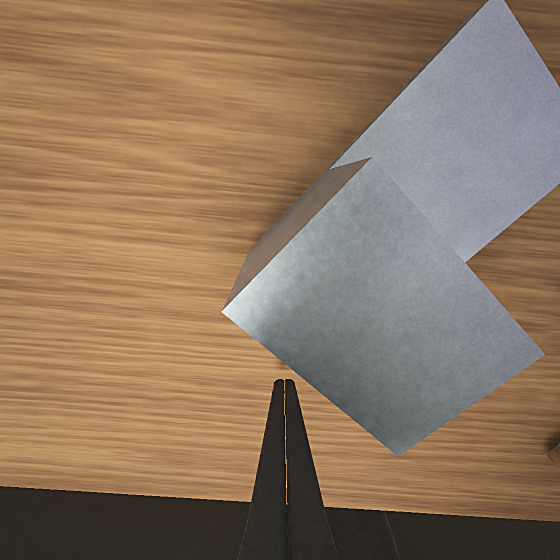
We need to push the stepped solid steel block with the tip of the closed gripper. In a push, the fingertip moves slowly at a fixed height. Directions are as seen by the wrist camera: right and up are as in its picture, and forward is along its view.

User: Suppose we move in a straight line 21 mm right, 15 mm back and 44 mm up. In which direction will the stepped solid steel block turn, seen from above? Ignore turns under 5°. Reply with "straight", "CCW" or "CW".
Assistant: straight

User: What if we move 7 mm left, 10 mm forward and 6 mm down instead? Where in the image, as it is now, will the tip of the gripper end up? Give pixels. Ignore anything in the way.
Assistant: (268, 387)
